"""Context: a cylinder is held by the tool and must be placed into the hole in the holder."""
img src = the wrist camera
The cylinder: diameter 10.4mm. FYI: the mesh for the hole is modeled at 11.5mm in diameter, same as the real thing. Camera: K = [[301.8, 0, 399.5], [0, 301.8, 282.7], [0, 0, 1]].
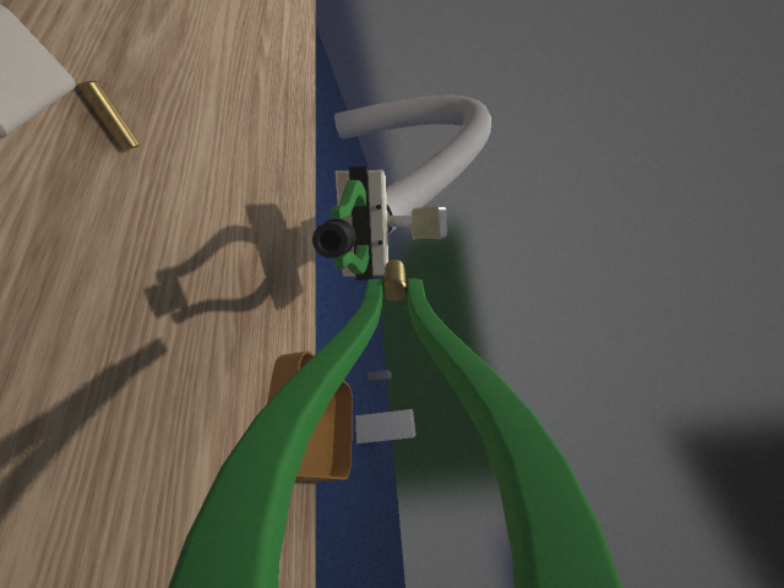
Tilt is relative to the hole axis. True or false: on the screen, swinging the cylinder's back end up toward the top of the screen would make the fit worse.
False
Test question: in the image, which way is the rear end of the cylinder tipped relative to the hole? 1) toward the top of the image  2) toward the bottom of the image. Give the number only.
2
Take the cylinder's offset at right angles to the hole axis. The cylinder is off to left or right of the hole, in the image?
Right
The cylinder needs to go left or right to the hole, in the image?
Left
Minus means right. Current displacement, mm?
-34.7 mm
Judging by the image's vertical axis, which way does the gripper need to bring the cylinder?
Up
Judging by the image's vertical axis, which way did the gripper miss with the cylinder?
Down
